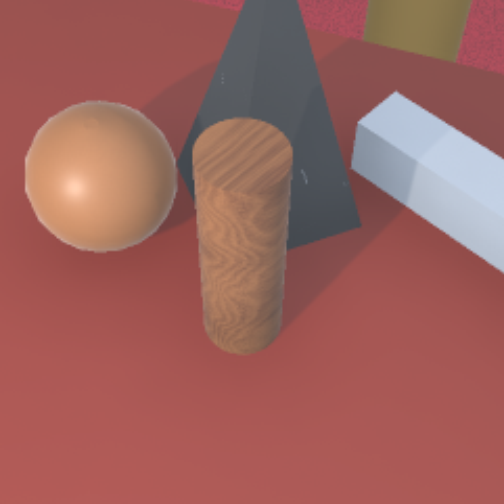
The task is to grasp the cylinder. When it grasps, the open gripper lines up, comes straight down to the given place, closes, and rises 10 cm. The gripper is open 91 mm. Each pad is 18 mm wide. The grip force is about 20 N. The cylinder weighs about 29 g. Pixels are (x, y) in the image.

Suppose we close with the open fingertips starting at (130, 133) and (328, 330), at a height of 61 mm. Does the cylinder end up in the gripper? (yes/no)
yes
